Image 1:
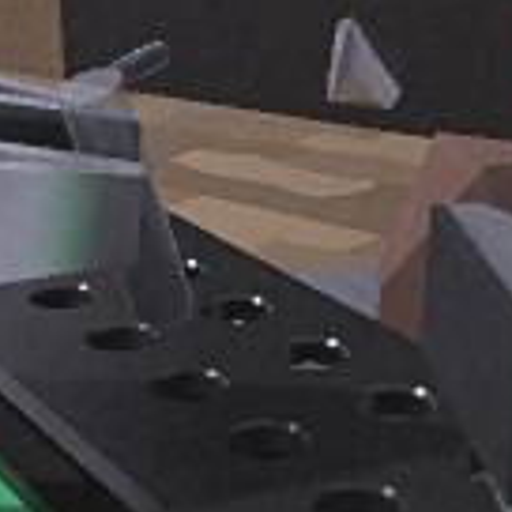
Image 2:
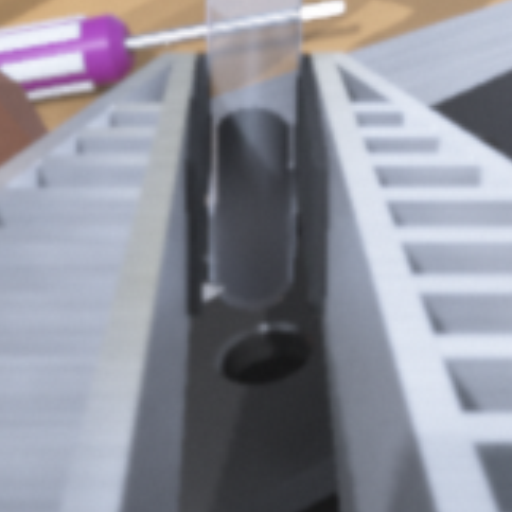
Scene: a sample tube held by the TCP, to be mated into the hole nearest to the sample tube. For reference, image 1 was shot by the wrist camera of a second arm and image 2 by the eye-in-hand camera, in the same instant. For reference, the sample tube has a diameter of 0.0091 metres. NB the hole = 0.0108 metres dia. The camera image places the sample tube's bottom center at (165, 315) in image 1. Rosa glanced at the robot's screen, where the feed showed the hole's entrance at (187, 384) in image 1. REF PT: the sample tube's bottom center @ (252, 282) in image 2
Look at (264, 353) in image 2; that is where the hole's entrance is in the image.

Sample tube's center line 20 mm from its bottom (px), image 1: (128, 203)
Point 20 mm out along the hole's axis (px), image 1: (182, 259)
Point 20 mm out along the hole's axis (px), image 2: (226, 209)
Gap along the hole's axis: 11.7 mm
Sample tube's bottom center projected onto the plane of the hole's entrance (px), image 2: (273, 366)
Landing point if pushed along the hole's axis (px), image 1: (168, 388)
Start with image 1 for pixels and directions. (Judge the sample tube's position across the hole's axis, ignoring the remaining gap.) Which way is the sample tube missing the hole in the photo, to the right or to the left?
It's missing it to the left.
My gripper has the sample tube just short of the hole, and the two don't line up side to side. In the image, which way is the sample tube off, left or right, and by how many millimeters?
Left, 2.9 mm
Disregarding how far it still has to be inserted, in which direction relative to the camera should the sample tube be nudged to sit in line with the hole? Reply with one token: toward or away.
away
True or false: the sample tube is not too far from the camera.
True
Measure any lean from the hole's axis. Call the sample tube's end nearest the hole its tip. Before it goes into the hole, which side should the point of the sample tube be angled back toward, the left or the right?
It should be angled back toward the left.
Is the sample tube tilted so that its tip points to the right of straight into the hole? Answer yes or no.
yes
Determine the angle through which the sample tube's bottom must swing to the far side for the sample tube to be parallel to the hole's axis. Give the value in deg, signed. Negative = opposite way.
-13
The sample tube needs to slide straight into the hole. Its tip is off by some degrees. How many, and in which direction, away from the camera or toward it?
13 degrees, away from the camera.
